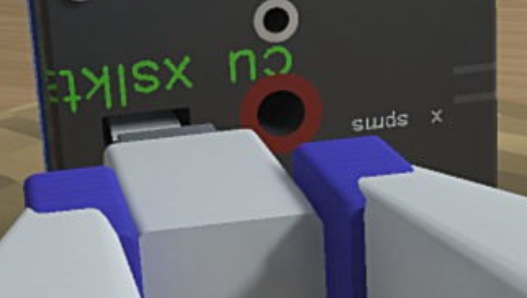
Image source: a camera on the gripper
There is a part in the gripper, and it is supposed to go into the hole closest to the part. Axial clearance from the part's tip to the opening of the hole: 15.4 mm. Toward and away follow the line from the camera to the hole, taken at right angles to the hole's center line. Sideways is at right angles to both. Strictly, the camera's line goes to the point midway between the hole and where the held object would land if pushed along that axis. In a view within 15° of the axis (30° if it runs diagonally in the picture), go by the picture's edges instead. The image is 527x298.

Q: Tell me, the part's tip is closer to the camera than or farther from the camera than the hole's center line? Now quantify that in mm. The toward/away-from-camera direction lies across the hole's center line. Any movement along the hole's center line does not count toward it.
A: 2.1 mm closer
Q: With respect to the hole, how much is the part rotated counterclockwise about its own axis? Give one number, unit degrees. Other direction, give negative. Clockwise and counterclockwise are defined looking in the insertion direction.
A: 0
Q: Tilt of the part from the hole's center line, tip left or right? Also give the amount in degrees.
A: 0°
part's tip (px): [165, 145]
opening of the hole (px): [146, 128]
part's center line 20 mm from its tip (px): [194, 200]
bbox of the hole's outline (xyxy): [101, 106, 192, 149]
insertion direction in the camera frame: [-0.03, -0.23, 0.97]
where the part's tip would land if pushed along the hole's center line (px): [148, 111]
